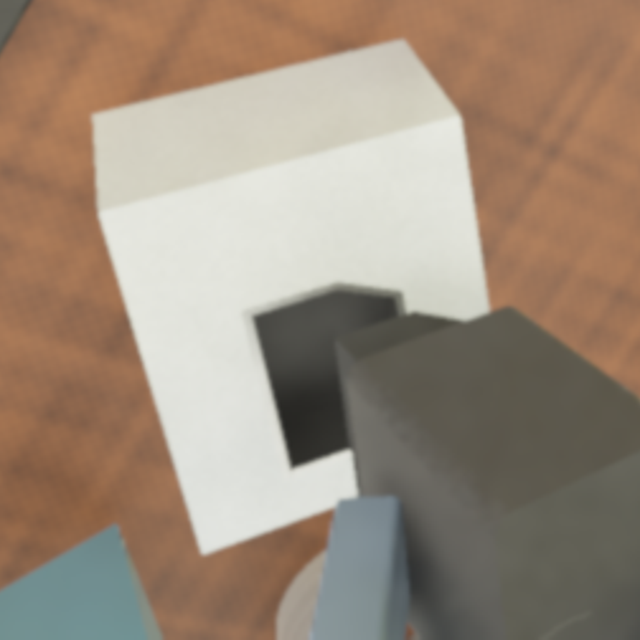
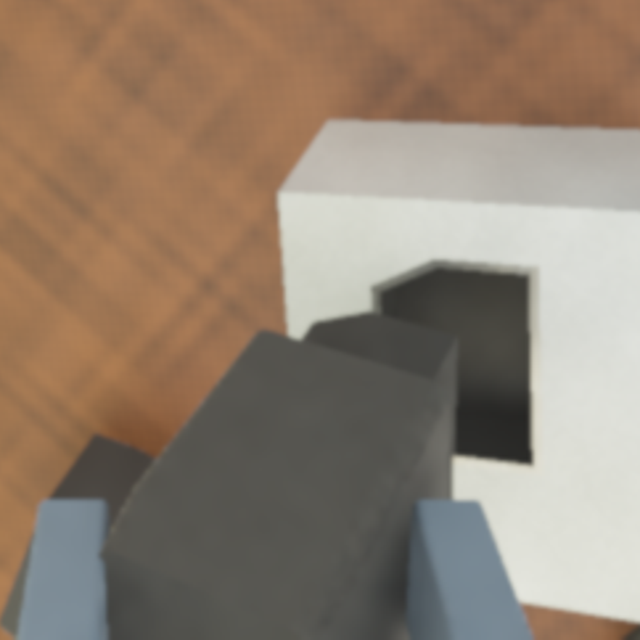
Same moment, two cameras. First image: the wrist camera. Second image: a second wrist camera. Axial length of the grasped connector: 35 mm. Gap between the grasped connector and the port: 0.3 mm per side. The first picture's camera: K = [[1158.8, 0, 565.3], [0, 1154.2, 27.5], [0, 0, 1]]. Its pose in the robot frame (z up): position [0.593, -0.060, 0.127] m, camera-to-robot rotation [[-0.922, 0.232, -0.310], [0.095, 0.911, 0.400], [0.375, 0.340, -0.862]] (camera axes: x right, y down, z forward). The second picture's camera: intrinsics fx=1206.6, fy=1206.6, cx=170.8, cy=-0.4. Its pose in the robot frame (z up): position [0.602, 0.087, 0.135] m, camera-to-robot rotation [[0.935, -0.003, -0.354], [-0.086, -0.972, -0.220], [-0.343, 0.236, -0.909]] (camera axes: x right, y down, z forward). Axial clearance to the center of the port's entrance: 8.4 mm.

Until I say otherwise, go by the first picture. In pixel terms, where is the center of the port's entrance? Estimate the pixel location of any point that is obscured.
(339, 373)
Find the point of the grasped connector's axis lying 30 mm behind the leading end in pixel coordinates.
(567, 562)
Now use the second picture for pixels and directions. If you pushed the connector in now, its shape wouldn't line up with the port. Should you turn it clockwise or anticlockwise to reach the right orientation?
Turn it anticlockwise.
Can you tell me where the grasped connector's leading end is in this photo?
(383, 401)
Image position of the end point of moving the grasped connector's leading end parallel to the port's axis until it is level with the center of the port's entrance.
(398, 357)
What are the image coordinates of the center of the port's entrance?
(455, 364)
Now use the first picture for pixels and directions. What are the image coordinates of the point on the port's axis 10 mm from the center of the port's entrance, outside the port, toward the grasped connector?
(360, 432)
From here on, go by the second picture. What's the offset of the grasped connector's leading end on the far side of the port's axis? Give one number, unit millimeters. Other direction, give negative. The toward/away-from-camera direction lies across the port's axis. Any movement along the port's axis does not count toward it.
1.5
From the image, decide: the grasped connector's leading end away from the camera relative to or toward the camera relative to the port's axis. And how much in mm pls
away, 1.5 mm
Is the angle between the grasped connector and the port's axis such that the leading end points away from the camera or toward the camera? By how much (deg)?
toward, 11°
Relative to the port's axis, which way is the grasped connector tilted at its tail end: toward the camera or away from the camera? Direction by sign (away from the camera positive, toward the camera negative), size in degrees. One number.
11
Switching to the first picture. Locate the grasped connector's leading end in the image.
(411, 404)
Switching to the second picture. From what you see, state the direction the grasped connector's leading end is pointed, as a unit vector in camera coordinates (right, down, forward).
[0.51, -0.36, 0.78]
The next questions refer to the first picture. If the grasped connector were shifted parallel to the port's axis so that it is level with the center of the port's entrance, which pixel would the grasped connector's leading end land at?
(391, 357)
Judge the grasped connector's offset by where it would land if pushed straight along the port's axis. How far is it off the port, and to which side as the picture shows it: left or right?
5.7 mm to the right
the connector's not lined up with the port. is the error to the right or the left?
to the right
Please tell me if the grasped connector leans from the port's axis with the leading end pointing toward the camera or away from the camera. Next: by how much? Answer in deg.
away, 6°
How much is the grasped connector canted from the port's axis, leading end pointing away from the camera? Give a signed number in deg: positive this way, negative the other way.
6
